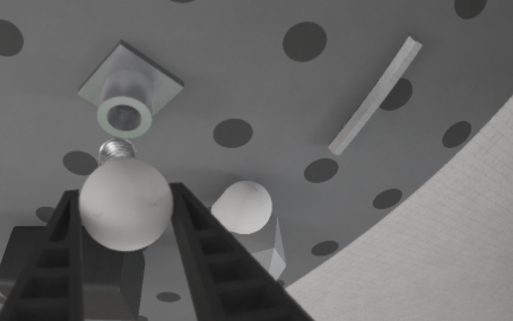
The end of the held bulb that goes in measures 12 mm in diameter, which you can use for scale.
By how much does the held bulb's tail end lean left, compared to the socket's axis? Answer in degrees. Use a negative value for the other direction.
-11
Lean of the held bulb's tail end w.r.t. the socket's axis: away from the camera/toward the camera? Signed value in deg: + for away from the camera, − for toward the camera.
-16
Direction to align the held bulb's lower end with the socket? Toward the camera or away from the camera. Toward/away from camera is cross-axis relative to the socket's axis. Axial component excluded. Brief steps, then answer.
Leading end at [117, 152], socket at [124, 118]
Gap along the axis ≈ 20.8 mm
Pushed straight in, it lands at [125, 110]
Its miss has a component of 7.8 px toward the camera
Scale that way ≈ 2.1 px/mm
Offset = 7.8 / 2.1 = 3.7 mm
Answer: Away
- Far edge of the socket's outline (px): [121, 130]
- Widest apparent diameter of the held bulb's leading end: 36 px
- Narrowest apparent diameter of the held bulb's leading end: 30 px
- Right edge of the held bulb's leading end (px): [134, 154]
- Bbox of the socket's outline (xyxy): [106, 104, 141, 131]
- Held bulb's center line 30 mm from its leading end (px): [127, 212]
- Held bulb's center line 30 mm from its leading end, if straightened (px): [102, 230]
